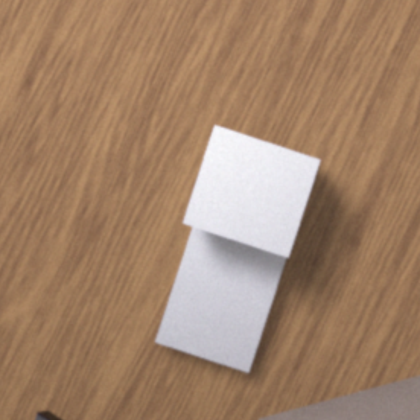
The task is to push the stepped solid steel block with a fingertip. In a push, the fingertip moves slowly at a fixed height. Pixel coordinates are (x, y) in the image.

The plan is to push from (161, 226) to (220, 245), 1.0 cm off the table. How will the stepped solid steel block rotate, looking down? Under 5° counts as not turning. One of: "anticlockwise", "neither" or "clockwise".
anticlockwise
